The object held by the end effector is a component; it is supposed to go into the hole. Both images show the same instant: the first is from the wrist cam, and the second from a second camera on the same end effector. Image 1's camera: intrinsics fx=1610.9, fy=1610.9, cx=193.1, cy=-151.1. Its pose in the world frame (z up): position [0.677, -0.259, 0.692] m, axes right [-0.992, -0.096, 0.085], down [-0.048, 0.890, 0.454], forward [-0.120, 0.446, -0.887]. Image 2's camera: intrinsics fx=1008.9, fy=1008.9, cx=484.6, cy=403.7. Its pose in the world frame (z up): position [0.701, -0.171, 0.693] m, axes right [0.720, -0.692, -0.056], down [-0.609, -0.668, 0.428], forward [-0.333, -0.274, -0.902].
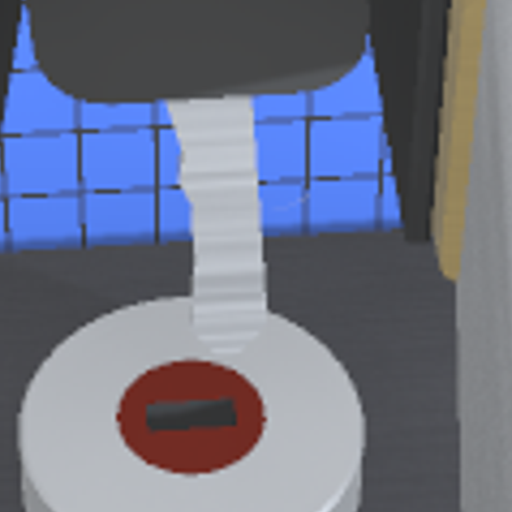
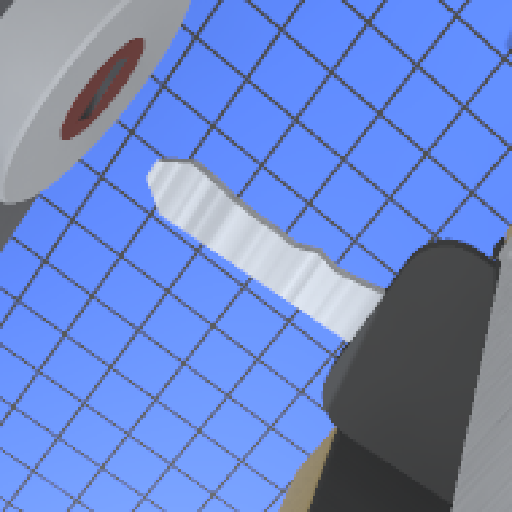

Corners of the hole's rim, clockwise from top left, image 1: (145, 403), (233, 398), (237, 426), (147, 432)
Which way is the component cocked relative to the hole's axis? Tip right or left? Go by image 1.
Right
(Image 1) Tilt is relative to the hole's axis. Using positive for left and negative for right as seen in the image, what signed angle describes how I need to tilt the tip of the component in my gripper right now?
4°
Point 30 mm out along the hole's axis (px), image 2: (336, 277)
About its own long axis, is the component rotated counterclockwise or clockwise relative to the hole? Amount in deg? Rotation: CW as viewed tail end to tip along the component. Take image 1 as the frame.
5° clockwise
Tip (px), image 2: (154, 167)
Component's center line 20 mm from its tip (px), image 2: (315, 278)
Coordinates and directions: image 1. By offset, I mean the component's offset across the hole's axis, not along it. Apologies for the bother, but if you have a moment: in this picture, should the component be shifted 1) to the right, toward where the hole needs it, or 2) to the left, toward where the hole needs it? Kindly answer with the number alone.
2
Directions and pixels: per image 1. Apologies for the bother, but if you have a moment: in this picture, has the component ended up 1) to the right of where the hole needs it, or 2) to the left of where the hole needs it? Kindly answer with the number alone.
1
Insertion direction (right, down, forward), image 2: [-0.76, -0.61, -0.24]
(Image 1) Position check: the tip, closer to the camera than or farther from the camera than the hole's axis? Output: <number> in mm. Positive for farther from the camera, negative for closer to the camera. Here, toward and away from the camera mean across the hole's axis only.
0.1
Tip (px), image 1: (227, 343)
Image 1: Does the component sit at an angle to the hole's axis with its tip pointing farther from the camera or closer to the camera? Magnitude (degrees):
0°
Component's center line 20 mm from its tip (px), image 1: (211, 156)
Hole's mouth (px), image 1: (191, 415)
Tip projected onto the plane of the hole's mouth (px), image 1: (226, 414)
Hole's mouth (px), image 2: (102, 89)
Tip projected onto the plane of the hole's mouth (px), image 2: (86, 113)
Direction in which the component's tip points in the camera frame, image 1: [0.07, 0.89, 0.45]
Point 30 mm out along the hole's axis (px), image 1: (191, 140)
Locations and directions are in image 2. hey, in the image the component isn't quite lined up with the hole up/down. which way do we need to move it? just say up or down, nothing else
up
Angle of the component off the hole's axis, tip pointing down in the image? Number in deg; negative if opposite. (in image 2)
4
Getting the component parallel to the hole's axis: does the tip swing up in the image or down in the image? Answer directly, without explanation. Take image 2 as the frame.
Up
